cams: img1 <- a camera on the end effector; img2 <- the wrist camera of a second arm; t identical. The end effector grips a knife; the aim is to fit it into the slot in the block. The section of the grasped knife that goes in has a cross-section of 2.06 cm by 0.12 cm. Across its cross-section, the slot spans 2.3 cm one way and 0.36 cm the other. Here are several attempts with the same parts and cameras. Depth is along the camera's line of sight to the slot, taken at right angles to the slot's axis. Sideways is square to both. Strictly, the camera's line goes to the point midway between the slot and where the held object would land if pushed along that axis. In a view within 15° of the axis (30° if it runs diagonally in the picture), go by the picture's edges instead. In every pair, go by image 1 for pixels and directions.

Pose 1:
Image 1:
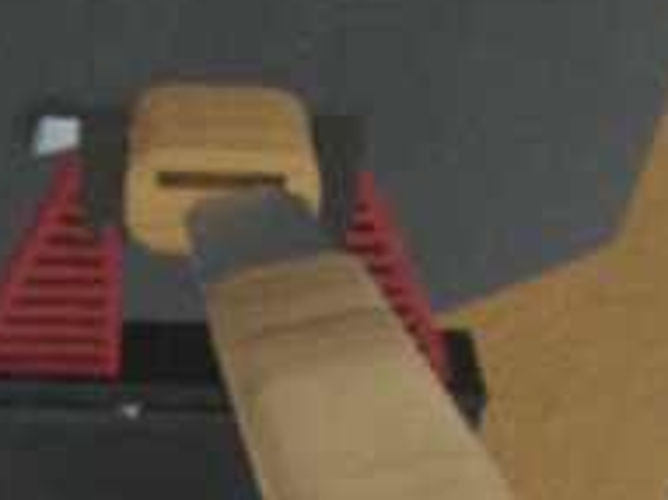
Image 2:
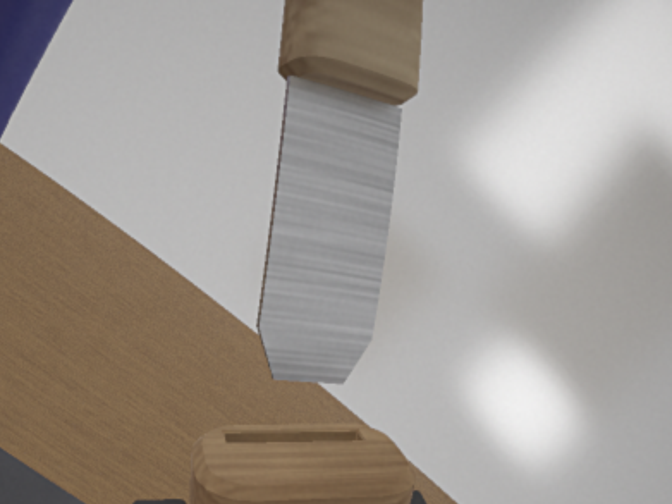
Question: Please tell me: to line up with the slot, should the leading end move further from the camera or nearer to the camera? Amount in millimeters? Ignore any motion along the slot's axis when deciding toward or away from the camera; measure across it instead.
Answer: 2.2 mm further
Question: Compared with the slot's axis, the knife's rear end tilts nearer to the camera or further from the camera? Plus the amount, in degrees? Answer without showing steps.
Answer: 9 degrees nearer
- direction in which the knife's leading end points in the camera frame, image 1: [-0.15, -0.43, 0.89]

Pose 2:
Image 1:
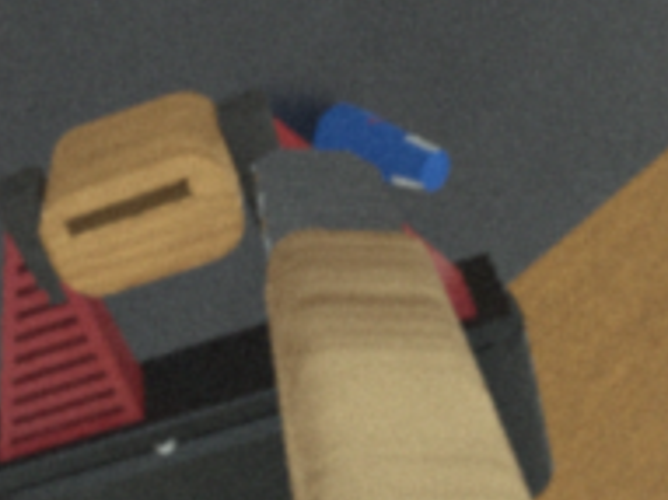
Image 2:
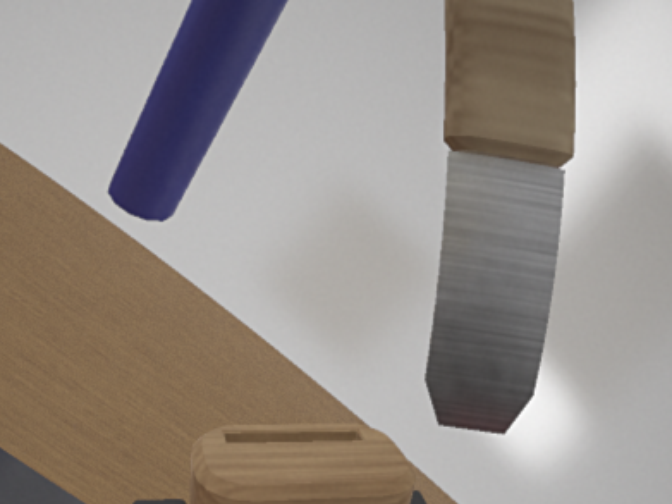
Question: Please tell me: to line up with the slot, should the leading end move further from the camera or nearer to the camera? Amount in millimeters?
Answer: 8.0 mm further
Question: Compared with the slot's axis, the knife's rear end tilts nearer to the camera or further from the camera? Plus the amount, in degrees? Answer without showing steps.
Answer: 5 degrees nearer
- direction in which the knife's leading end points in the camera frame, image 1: [-0.03, -0.49, 0.87]

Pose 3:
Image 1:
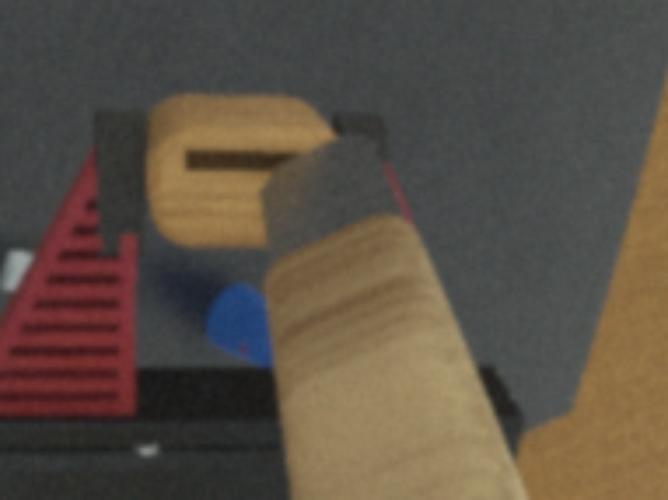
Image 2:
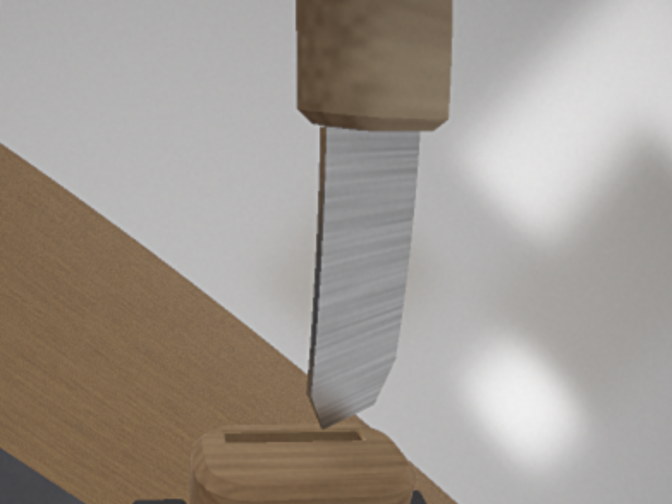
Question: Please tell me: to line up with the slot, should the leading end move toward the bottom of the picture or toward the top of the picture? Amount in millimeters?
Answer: 2.2 mm down
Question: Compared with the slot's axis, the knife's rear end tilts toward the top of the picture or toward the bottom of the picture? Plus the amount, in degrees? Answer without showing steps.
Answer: 7 degrees down
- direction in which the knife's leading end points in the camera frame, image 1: [-0.03, -0.49, 0.87]

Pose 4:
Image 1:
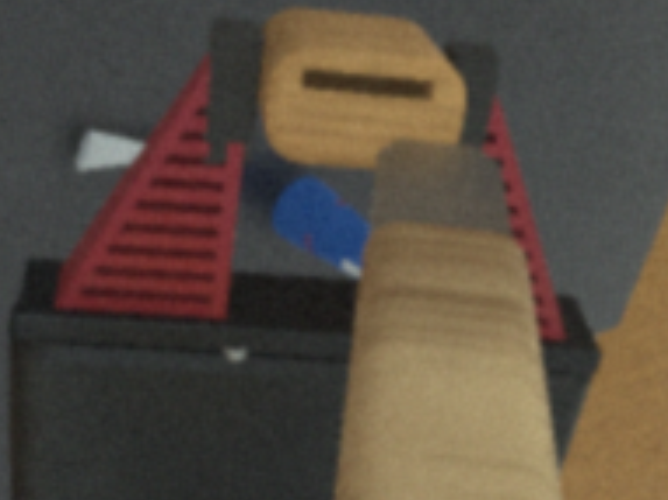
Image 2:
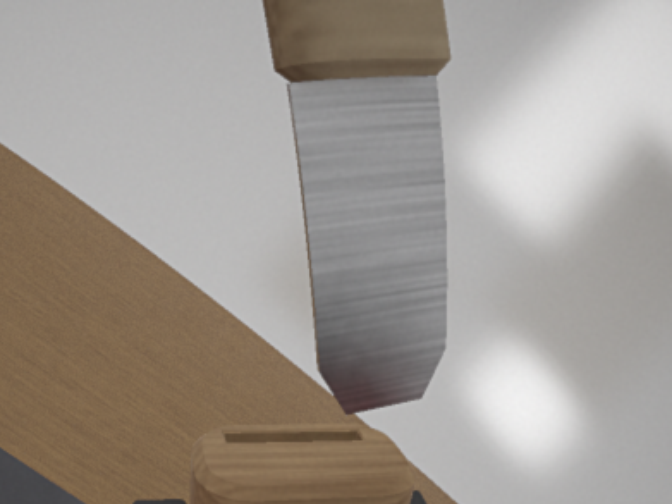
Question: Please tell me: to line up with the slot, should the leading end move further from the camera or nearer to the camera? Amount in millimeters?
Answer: 12.4 mm nearer
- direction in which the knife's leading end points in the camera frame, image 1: [0.15, -0.50, 0.85]
